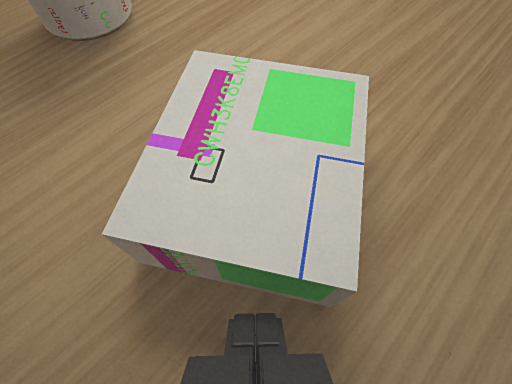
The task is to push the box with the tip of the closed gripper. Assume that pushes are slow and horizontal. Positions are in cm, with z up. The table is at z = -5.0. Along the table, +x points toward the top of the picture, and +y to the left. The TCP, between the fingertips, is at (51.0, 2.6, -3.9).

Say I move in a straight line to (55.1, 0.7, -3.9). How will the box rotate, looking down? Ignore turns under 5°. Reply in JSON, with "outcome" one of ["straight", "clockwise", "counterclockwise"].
{"outcome": "counterclockwise"}
